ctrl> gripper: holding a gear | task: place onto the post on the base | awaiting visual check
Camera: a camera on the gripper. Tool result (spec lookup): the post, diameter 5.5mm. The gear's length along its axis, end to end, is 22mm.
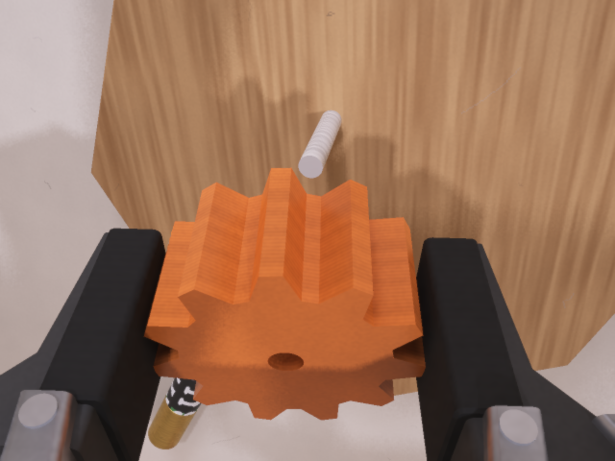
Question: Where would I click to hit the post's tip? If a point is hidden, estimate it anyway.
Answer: [310, 166]
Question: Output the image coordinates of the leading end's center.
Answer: [292, 259]
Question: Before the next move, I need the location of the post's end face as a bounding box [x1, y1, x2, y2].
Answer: [298, 155, 322, 178]
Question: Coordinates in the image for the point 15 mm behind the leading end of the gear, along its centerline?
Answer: [288, 326]
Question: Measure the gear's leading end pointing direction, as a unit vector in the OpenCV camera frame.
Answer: [0.03, -0.74, 0.67]
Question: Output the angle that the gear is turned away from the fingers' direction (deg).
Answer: 6
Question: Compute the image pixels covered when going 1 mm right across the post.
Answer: 4.5
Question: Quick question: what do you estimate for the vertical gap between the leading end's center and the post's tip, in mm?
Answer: 24.6
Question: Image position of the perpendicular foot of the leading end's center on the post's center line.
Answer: [285, 223]
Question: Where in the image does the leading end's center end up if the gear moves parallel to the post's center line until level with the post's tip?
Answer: [315, 198]
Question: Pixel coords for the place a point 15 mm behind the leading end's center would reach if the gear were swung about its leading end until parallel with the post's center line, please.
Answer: [273, 308]
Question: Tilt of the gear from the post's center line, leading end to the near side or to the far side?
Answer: Near side
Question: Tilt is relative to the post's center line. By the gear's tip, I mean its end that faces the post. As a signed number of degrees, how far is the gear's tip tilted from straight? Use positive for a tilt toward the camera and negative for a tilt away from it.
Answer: +12°
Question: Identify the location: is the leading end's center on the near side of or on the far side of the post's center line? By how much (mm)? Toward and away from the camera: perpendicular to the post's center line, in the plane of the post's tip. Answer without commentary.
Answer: 6.9 mm to the far side
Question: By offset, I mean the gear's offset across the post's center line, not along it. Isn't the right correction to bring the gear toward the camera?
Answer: Yes
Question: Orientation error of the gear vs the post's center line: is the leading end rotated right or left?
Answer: Left
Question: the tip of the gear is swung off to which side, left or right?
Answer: left
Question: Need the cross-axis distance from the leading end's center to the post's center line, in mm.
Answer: 7.9
